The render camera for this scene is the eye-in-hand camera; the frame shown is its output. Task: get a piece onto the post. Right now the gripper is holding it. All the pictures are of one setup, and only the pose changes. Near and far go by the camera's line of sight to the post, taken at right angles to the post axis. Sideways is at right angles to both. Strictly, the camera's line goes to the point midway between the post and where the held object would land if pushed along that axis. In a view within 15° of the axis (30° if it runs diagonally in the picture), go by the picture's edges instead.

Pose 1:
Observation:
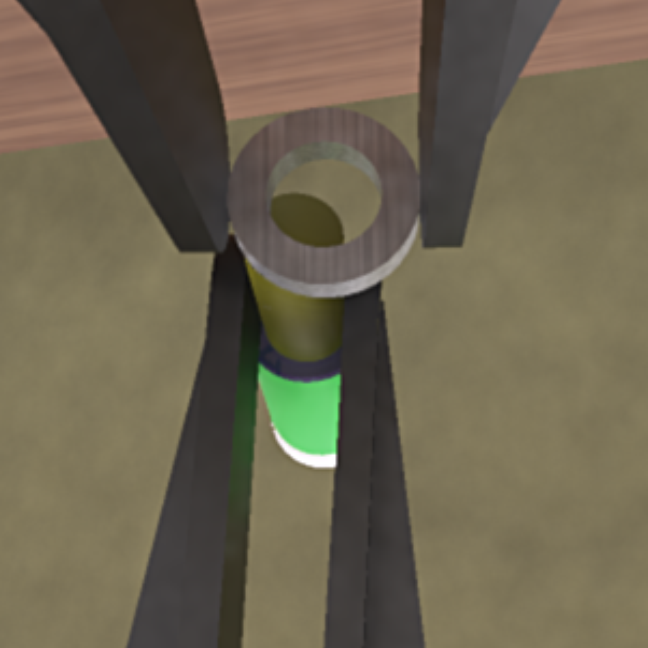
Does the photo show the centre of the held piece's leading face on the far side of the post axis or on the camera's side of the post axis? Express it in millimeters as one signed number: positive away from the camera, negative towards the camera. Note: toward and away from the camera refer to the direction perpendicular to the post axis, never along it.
3
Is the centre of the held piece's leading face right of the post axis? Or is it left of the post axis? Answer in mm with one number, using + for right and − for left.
5
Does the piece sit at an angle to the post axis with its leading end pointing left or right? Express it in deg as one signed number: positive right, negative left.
1.0
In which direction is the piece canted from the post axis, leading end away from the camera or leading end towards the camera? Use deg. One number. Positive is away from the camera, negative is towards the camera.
5.3
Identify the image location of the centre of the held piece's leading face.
(326, 210)
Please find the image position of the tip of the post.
(292, 237)
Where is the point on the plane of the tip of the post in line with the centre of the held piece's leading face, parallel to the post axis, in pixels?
(326, 215)

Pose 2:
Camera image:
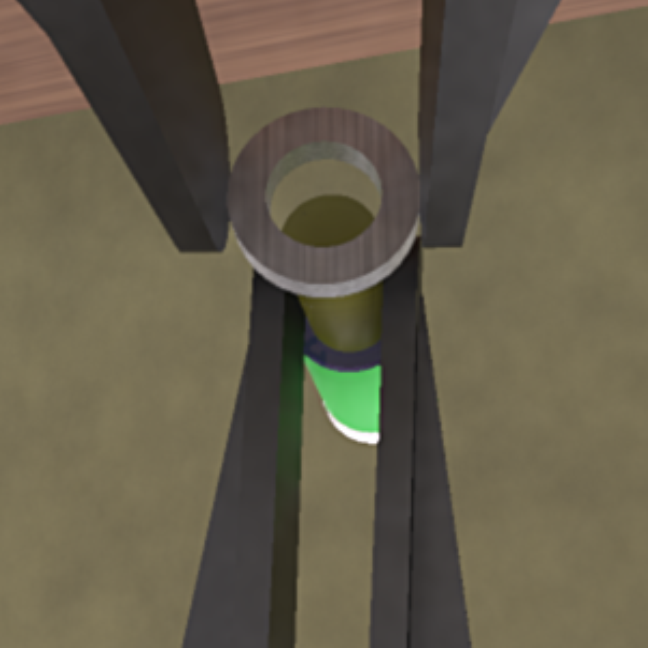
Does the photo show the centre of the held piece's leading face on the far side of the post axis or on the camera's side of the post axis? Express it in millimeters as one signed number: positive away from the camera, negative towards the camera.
3
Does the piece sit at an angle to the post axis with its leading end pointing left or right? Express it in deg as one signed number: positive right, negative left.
-3.3
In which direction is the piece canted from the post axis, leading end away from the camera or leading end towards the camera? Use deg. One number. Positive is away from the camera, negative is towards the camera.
2.5
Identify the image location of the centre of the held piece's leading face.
(326, 210)
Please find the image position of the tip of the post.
(329, 240)
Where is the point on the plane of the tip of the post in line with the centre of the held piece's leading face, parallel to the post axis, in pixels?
(329, 221)

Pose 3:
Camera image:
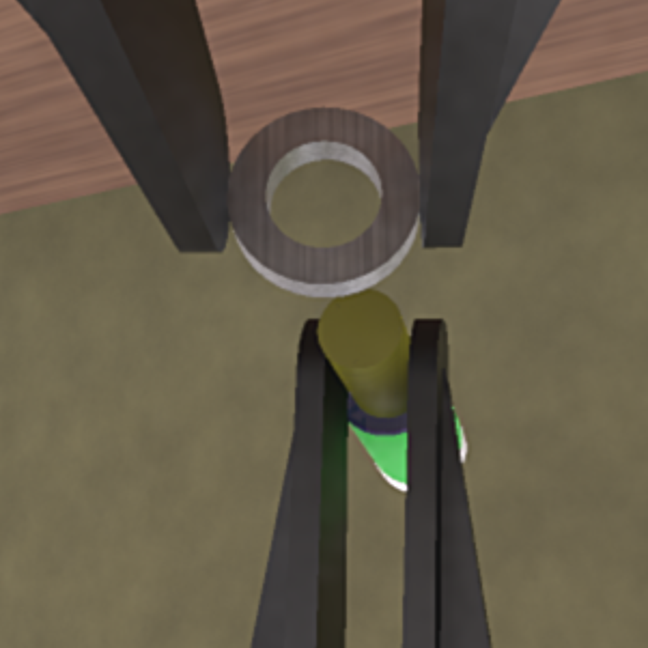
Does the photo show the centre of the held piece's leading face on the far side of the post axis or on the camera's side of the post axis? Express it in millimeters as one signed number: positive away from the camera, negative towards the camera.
4
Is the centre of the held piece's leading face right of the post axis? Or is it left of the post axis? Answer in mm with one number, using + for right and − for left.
3
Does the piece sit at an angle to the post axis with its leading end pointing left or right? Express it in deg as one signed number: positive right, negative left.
-6.8
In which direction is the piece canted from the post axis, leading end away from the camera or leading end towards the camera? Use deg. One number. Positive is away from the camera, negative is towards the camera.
6.7
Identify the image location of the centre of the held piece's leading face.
(326, 210)
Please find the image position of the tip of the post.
(360, 327)
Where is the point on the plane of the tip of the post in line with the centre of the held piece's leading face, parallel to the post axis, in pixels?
(366, 297)

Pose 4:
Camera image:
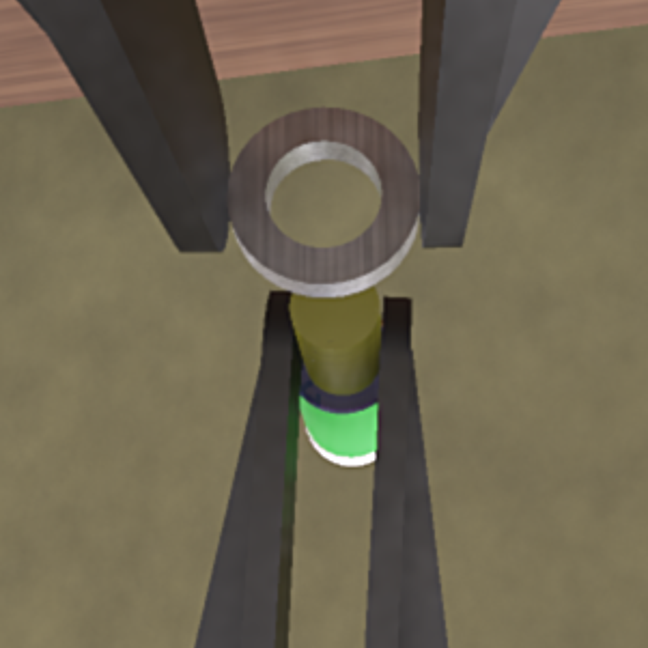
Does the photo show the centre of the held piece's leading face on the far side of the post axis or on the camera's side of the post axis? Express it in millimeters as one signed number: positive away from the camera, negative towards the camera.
6
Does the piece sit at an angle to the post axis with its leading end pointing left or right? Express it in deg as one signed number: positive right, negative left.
0.0
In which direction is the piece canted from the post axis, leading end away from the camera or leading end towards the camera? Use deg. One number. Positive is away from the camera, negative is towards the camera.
0.0
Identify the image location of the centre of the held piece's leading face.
(326, 210)
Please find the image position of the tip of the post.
(334, 306)
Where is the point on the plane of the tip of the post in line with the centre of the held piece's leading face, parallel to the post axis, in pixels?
(334, 270)

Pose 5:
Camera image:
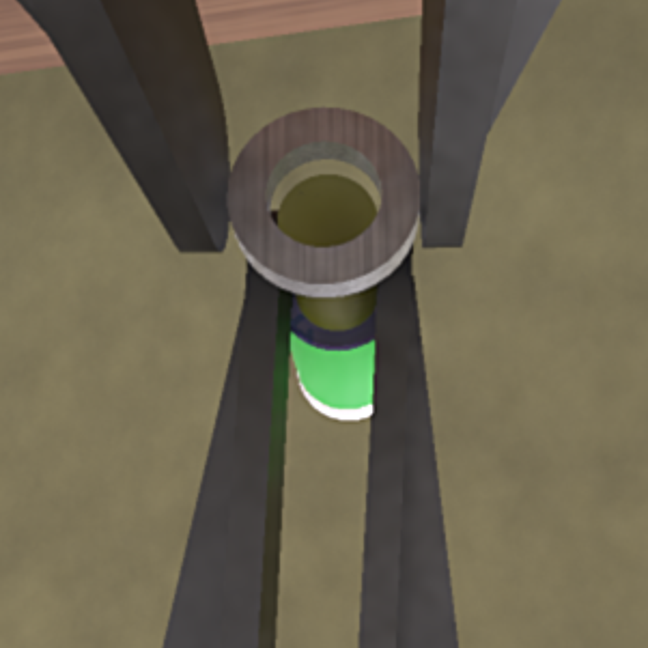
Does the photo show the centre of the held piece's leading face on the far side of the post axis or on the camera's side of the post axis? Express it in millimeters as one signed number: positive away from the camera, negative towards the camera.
0
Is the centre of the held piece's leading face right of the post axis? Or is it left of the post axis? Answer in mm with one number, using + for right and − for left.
0
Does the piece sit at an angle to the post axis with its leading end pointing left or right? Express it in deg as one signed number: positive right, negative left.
0.0
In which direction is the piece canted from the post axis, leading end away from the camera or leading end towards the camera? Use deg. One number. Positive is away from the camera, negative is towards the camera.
0.0
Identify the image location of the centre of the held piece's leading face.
(326, 210)
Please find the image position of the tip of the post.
(327, 219)
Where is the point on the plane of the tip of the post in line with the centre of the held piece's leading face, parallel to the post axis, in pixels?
(327, 219)

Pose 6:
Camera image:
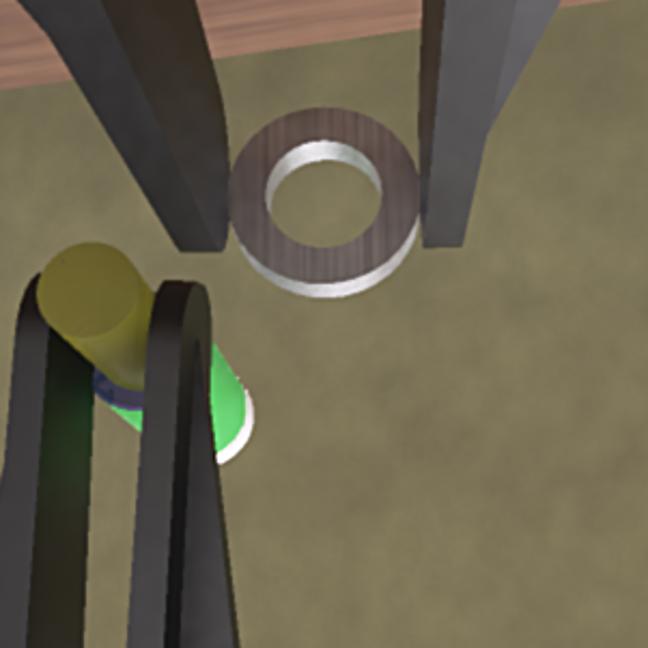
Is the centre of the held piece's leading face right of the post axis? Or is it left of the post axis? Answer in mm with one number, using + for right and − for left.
32
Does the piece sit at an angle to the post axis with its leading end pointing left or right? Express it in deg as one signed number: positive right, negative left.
-1.7
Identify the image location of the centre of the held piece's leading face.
(326, 210)
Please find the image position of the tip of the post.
(87, 289)
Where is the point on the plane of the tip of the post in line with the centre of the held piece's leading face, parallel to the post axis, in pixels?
(328, 220)

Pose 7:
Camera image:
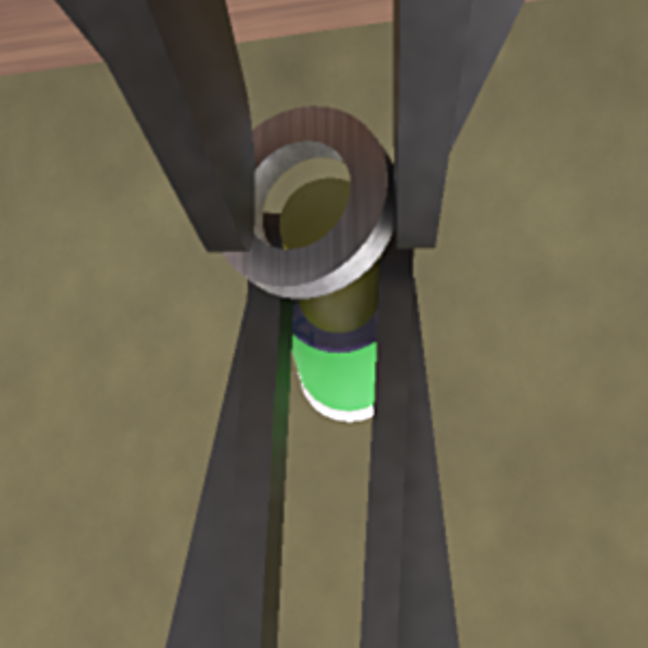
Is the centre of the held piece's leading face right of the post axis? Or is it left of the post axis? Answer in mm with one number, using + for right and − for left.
-2
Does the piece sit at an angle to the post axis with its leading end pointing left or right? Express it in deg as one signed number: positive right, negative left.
20.0
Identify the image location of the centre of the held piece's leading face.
(312, 209)
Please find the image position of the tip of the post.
(329, 223)
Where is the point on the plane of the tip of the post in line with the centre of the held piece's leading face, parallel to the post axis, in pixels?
(315, 223)

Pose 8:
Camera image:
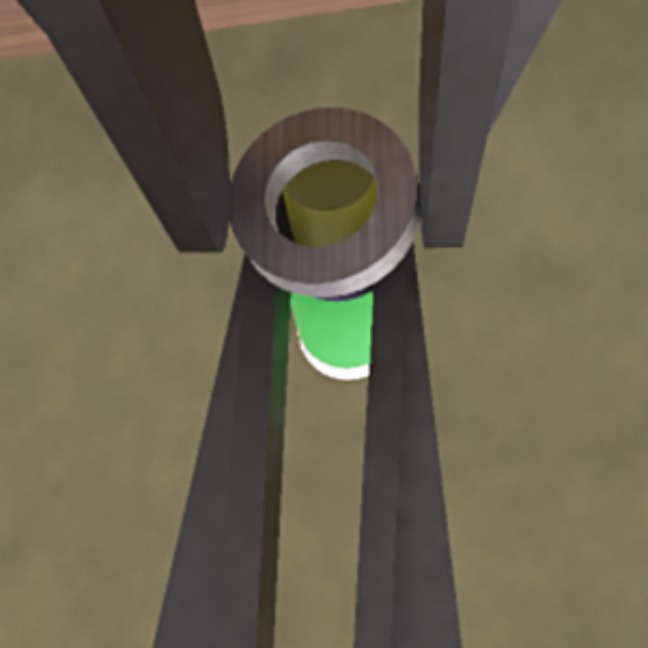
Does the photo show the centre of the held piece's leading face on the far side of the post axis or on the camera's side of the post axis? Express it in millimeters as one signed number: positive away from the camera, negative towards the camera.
-9
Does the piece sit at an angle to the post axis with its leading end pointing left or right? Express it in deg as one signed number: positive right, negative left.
9.0
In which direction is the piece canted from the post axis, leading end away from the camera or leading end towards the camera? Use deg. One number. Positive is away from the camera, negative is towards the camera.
-2.0
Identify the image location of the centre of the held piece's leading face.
(329, 210)
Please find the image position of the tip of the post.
(327, 166)
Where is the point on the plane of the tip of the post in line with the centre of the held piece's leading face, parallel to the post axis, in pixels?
(331, 226)
